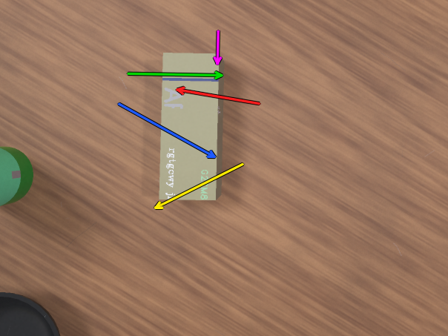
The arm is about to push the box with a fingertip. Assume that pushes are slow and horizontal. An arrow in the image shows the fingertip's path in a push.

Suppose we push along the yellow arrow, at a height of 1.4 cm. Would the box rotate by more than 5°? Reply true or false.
true
